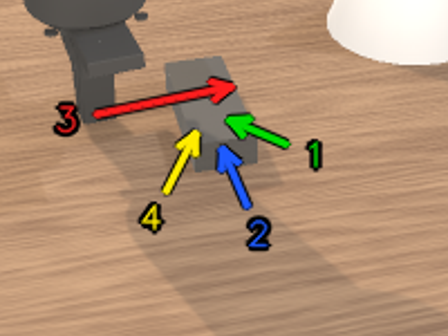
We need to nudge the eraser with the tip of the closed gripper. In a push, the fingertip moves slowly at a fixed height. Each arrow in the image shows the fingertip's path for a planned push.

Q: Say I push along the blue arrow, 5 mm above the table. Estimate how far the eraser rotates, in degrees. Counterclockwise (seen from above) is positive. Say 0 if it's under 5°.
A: 0
